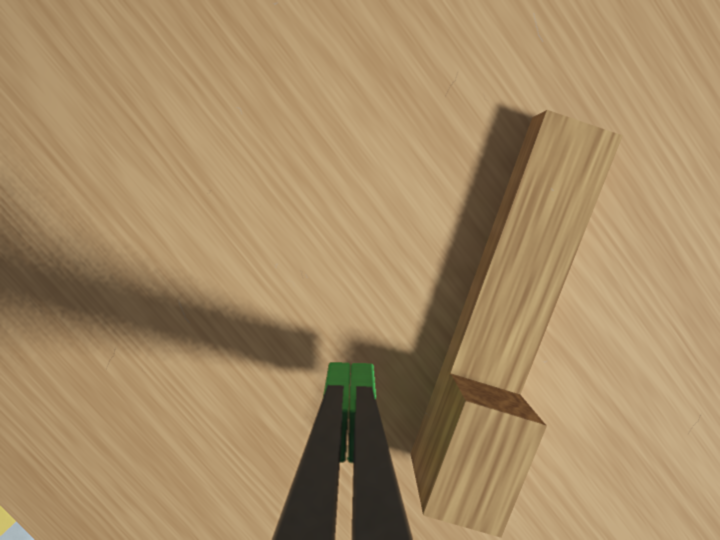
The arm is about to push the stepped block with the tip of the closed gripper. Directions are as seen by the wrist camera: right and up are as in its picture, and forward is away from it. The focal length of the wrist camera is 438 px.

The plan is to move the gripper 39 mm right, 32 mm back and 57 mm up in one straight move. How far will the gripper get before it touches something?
All the way
